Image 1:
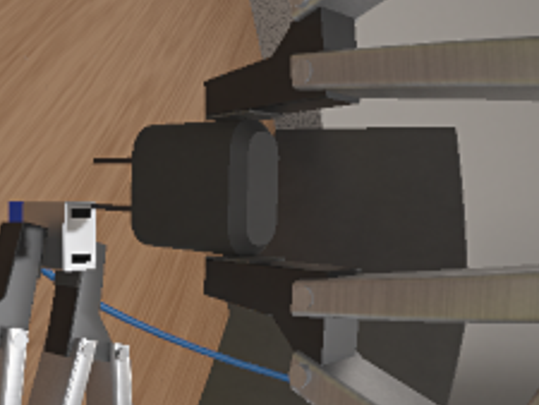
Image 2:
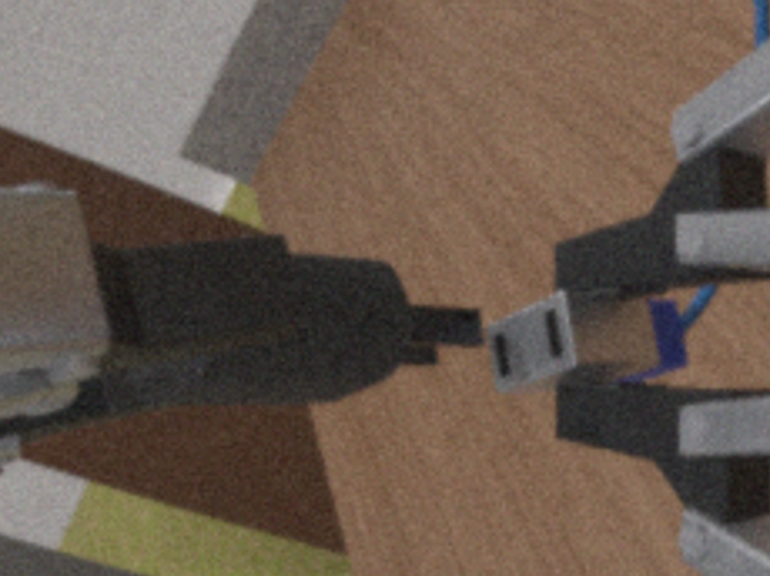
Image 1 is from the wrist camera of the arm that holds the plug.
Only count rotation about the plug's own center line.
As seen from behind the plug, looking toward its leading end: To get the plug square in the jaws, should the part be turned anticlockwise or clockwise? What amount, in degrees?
0°
